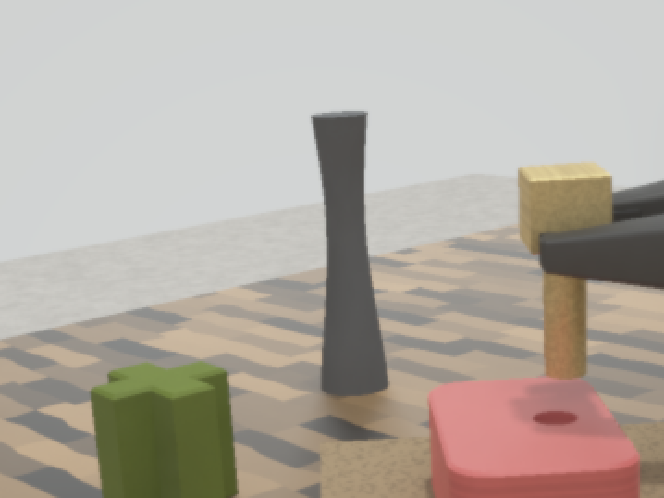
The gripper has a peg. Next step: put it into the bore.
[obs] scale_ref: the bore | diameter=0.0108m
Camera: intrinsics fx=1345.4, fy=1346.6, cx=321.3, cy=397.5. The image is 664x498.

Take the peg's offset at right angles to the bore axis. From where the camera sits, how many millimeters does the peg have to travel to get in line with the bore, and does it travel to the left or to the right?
3 mm, to the left
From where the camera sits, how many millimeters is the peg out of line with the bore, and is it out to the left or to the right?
3 mm, to the right
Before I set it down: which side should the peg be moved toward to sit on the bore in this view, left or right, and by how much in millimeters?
Left, 3 millimeters
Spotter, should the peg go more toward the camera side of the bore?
Yes
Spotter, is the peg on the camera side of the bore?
No
